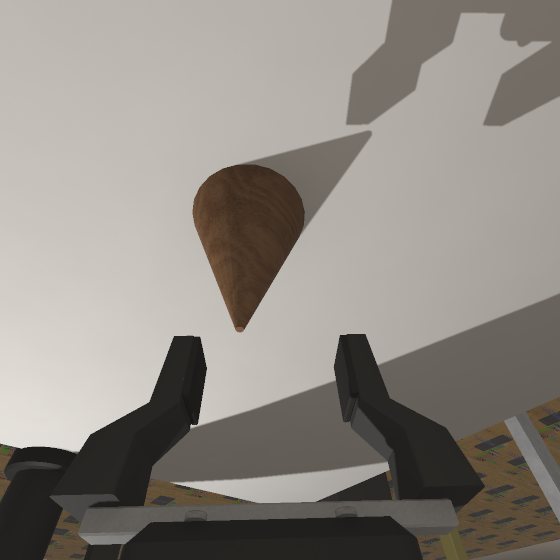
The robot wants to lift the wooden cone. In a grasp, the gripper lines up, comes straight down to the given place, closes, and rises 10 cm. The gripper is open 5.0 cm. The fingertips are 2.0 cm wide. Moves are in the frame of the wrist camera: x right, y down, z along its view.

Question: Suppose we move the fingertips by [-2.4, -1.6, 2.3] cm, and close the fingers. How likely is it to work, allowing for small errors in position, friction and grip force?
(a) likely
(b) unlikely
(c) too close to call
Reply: a
